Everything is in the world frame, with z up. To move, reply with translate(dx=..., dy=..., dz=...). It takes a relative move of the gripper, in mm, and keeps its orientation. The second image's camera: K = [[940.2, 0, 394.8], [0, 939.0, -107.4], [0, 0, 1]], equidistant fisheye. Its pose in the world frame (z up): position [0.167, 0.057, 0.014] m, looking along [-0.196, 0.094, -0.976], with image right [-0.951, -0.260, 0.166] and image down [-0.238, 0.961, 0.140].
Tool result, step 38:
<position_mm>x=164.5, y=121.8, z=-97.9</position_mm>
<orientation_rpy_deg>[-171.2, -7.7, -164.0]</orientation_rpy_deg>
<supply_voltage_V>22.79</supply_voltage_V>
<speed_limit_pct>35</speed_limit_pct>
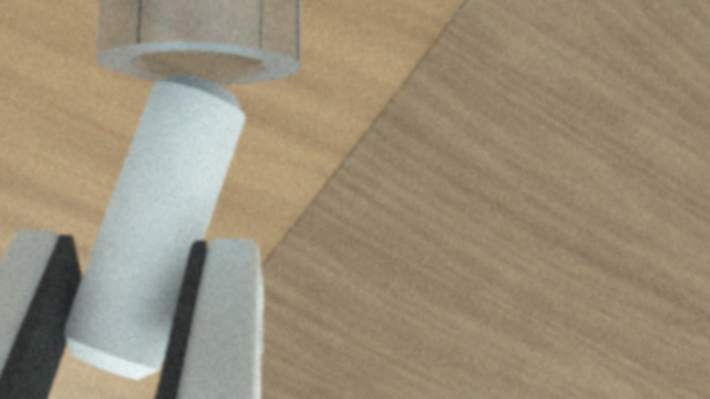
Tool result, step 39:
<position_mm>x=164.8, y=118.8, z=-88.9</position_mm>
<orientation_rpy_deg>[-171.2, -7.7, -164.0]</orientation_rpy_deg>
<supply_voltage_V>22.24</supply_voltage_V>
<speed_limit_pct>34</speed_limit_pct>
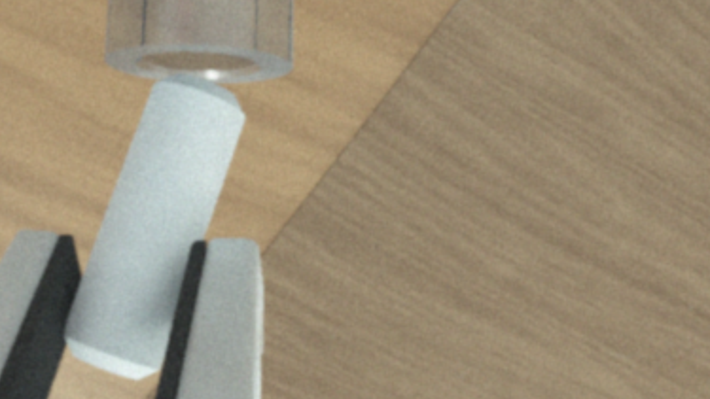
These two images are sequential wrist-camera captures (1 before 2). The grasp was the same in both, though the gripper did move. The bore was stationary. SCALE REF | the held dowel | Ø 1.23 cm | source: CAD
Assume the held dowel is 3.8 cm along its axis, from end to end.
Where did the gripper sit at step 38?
x=164.5, y=121.8, z=-97.9

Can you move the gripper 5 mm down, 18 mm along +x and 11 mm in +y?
translate(dx=18.0, dy=11.0, dz=-5.0)

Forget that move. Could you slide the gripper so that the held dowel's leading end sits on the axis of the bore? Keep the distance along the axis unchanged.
translate(dx=0.6, dy=1.5, dz=-2.3)
